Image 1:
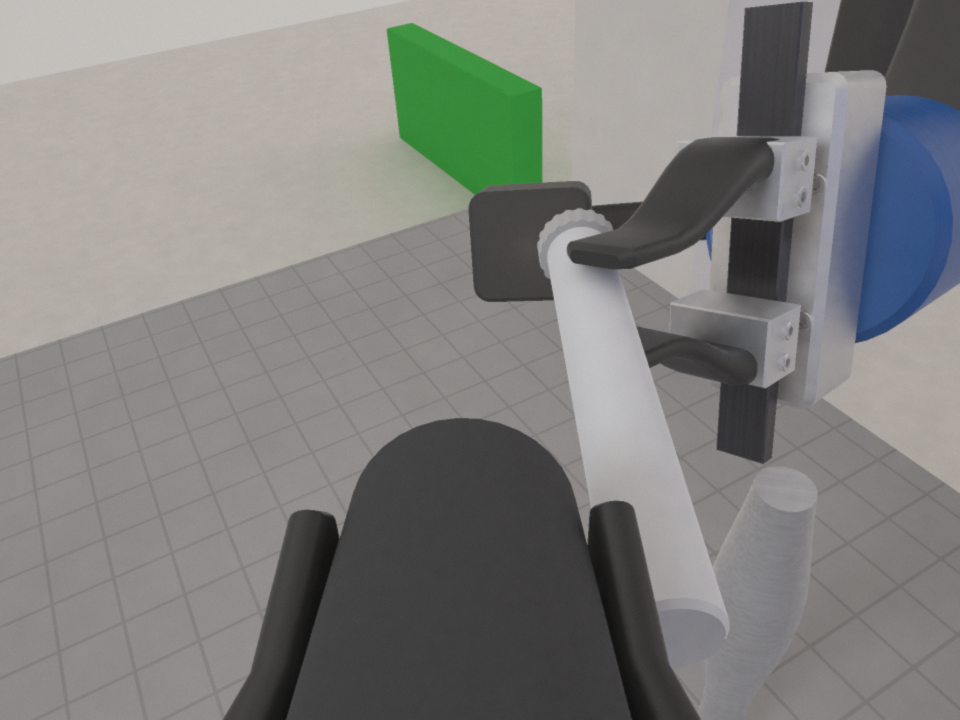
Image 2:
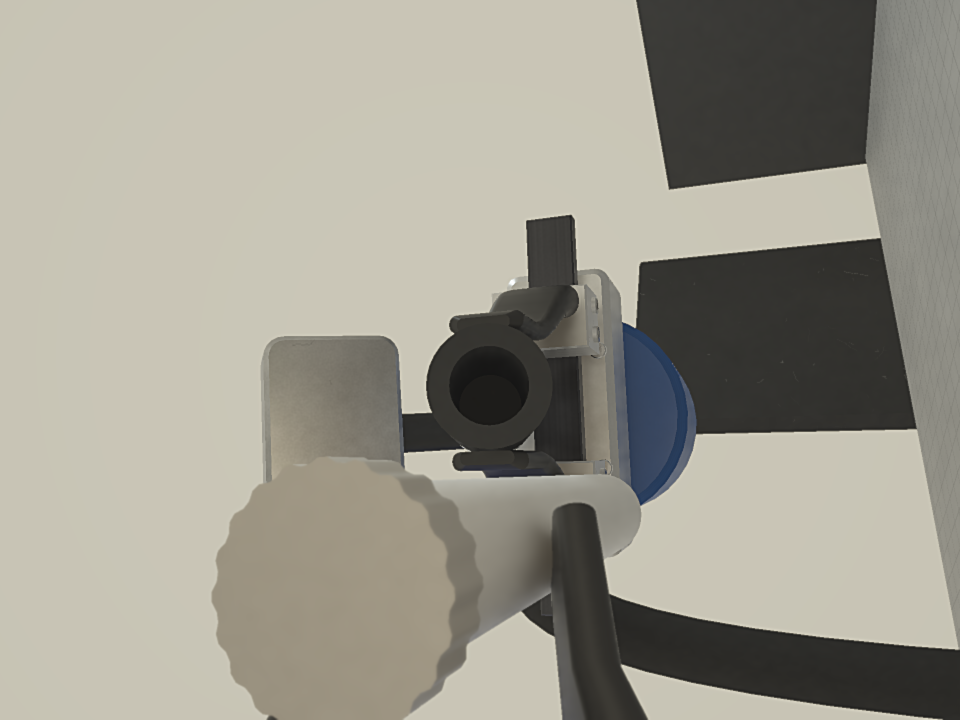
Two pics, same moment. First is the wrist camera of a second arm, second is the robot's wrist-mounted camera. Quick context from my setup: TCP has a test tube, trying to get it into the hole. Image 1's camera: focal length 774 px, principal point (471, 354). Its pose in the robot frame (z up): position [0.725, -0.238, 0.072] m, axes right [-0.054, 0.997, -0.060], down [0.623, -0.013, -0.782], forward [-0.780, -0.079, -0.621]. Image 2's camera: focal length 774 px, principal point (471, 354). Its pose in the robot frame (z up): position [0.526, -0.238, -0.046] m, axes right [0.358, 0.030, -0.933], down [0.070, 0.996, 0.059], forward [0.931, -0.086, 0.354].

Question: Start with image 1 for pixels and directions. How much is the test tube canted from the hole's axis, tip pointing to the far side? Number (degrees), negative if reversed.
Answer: 18
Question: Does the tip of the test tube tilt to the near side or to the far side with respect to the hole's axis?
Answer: Far side
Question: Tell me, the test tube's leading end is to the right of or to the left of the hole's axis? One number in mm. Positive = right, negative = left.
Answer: 21.1
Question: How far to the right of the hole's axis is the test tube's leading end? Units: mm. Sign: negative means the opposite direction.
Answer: 21.1
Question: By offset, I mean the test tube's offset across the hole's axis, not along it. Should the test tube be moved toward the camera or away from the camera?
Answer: toward the camera
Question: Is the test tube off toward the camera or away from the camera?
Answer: away from the camera
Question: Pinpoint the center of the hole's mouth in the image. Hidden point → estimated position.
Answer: (463, 522)
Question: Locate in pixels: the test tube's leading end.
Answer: (673, 639)
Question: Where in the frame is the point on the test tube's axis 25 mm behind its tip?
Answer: (636, 490)
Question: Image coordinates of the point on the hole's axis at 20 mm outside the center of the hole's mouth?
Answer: (465, 443)
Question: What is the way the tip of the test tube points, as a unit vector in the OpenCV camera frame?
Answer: [0.01, 0.60, -0.80]
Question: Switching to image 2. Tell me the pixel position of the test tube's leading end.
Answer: (603, 512)
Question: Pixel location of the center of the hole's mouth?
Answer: (489, 385)
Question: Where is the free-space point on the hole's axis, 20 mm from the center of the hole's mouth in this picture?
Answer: (488, 371)
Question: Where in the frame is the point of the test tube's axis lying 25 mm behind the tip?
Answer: (574, 521)
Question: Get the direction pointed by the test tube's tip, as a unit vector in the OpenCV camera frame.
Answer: [0.34, 0.14, 0.93]
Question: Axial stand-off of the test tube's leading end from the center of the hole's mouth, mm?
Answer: 4.7 mm
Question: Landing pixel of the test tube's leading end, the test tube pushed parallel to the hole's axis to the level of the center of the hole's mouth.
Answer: (599, 511)
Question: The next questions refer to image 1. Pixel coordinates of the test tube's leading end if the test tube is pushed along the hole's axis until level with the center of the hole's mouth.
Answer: (683, 666)
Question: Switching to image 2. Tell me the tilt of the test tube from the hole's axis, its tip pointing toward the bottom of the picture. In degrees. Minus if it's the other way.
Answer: -1
